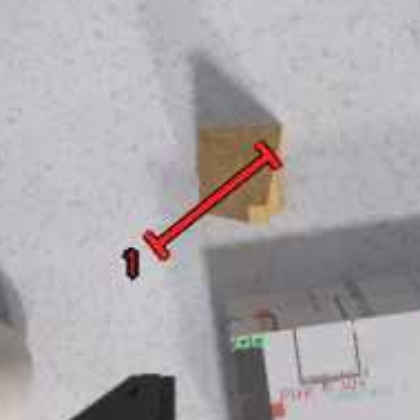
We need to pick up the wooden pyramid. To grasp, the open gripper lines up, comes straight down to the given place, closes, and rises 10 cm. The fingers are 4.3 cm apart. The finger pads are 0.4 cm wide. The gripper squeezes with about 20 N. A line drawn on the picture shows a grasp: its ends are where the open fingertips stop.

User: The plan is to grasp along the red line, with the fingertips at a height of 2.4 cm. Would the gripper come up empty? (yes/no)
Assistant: yes
